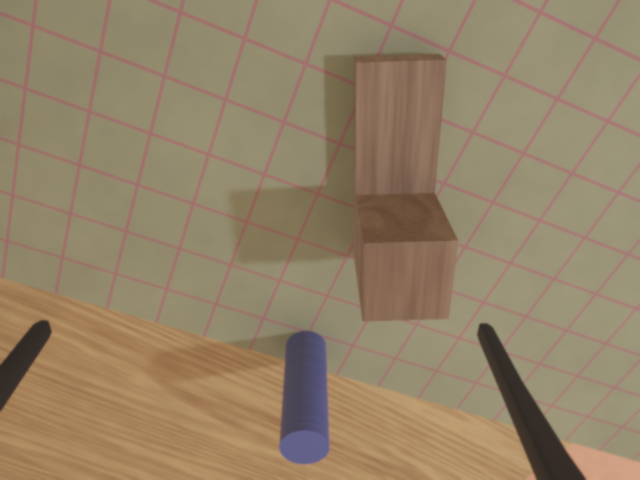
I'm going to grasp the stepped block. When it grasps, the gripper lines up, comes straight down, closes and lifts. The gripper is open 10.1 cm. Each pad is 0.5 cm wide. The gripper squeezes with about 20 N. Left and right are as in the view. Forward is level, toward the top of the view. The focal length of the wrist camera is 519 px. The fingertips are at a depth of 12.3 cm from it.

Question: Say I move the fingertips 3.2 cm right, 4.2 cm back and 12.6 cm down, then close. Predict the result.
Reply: It's held firmly, and lifts cleanly.
